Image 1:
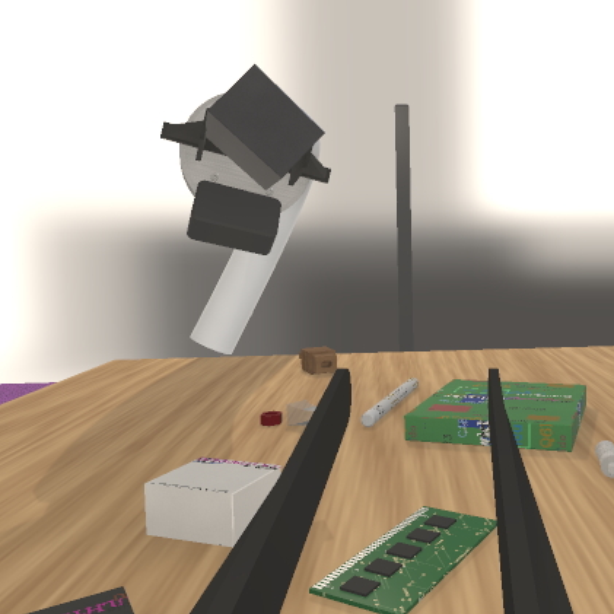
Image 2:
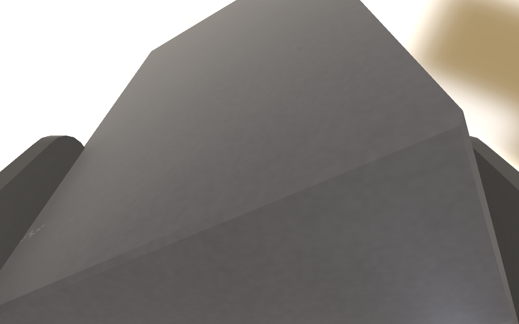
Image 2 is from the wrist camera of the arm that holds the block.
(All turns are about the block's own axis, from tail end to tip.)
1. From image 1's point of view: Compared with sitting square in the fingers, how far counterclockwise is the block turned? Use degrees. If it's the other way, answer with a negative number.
-29
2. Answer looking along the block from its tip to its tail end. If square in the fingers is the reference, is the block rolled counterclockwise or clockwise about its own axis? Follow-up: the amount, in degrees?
Clockwise, 29°
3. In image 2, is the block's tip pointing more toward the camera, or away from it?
Away
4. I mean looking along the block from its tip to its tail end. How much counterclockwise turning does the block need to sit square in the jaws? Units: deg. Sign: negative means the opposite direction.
29
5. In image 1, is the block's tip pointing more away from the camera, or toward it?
Toward
